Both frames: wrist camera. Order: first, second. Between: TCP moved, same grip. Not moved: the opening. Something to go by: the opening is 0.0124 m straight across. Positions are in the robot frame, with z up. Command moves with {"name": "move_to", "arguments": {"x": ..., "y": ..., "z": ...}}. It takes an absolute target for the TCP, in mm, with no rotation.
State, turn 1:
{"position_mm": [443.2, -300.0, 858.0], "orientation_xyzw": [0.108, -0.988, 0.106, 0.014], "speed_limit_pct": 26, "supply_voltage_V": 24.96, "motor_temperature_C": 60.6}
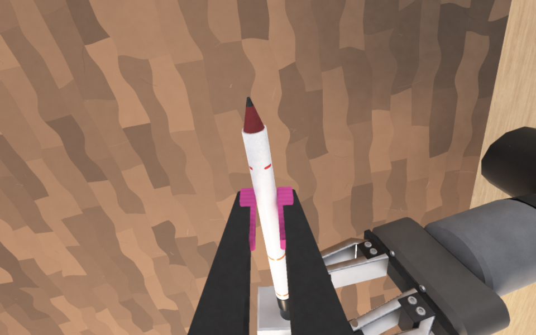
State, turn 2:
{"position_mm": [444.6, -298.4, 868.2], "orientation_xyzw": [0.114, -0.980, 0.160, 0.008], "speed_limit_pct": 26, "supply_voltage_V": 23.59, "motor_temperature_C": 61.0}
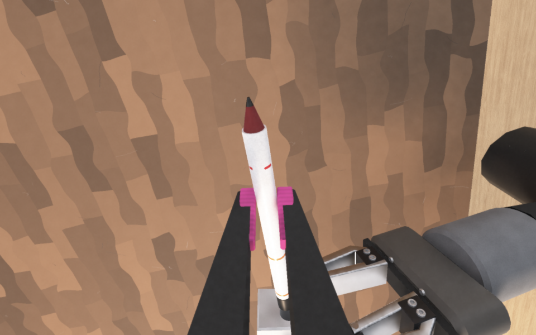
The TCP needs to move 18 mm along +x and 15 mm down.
{"name": "move_to", "arguments": {"x": 462.6, "y": -298.4, "z": 853.2}}

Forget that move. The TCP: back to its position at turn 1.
{"name": "move_to", "arguments": {"x": 443.2, "y": -300.0, "z": 858.0}}
